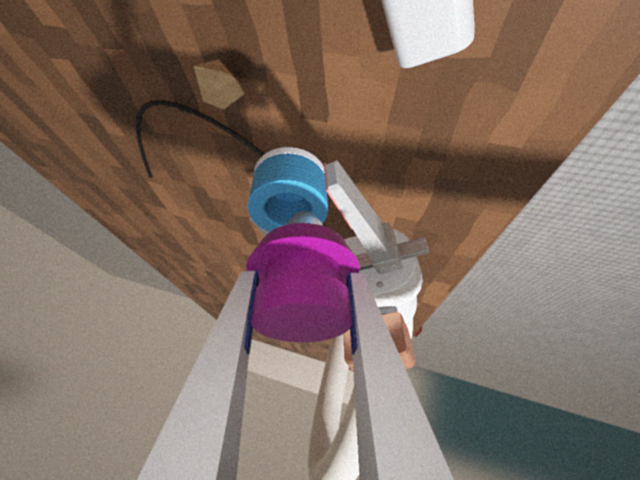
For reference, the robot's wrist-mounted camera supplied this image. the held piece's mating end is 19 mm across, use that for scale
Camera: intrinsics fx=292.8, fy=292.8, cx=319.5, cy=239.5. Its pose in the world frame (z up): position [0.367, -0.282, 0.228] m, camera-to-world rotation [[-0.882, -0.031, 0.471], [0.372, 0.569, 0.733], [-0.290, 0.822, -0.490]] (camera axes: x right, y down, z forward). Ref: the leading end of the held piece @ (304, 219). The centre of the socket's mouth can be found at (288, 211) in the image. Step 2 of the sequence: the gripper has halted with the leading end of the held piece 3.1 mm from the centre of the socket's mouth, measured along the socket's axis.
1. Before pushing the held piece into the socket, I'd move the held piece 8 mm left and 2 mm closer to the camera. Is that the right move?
Yes. It's already straight, so go ahead.
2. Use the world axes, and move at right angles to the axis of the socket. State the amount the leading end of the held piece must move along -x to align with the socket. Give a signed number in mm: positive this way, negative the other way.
-6
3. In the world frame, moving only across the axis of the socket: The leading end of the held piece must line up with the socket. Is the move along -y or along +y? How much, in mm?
5 mm -y
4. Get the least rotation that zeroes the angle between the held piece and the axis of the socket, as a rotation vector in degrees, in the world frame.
[0, 0, 0]
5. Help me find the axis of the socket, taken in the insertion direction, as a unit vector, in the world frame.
[0.33, 0.00, -0.94]
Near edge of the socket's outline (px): (288, 194)
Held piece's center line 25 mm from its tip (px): (303, 265)
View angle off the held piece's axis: 48°
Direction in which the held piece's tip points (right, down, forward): [-0.01, -0.79, 0.62]
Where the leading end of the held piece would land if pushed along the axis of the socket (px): (304, 215)
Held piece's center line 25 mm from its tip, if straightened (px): (303, 265)
